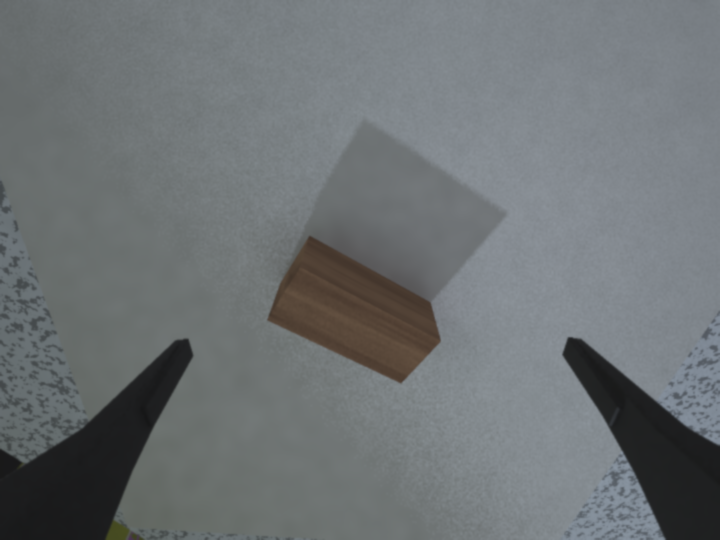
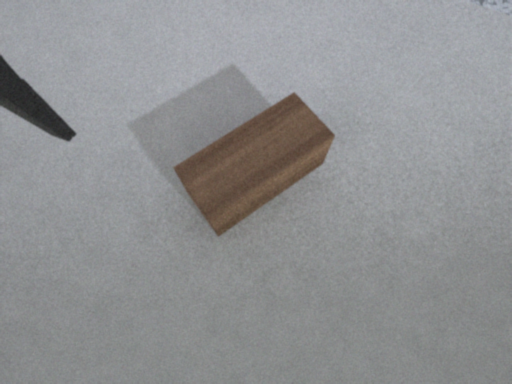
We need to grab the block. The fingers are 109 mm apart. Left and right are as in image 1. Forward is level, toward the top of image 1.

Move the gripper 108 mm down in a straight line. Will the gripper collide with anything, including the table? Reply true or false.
true
